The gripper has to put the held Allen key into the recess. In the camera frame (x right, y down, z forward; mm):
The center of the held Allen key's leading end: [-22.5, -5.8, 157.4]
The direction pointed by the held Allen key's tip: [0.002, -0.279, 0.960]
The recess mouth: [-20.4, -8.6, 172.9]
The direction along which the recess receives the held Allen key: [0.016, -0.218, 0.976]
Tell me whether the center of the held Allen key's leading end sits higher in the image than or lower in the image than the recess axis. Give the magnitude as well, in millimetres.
higher, 1 mm
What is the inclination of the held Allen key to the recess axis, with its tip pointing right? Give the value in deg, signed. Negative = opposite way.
-1
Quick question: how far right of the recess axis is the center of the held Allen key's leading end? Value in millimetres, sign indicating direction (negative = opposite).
-2
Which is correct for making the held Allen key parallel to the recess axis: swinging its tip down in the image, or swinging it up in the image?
down
